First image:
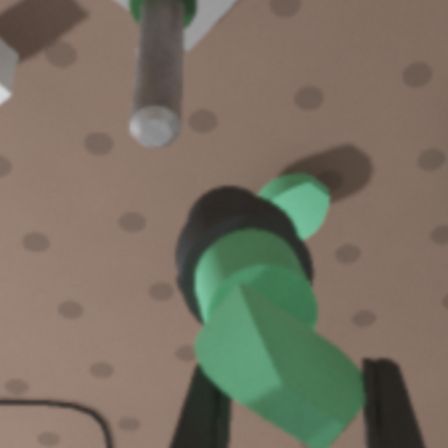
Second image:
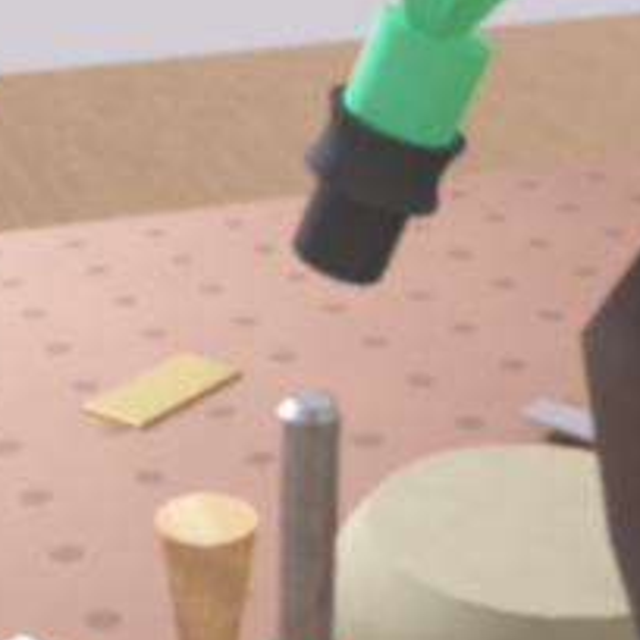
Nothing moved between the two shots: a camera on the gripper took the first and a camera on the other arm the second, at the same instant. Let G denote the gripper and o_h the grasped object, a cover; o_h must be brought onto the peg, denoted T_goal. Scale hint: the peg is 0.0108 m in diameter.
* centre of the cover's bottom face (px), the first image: [227, 223]
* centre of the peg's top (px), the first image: [155, 132]
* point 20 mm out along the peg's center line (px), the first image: [151, 193]
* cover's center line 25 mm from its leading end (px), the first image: [248, 279]
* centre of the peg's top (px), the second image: [311, 400]
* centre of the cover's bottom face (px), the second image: [336, 261]
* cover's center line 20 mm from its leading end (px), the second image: [386, 146]
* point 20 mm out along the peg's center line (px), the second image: [313, 291]
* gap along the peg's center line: 30 mm
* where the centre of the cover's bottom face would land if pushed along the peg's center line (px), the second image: [330, 436]
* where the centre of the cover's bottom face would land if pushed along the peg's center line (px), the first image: [224, 128]
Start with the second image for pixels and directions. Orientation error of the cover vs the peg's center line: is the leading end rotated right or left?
left
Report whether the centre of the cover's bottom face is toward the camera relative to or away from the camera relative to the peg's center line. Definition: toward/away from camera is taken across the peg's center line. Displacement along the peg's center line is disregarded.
toward
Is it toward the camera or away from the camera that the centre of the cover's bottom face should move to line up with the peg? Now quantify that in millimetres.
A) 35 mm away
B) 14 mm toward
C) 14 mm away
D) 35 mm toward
C
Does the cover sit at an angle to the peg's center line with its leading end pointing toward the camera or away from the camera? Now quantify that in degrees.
4° away
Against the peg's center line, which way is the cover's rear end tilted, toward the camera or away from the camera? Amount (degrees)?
4° toward
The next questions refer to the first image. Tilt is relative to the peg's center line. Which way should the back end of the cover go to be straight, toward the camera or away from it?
Away from the camera, by 20°.
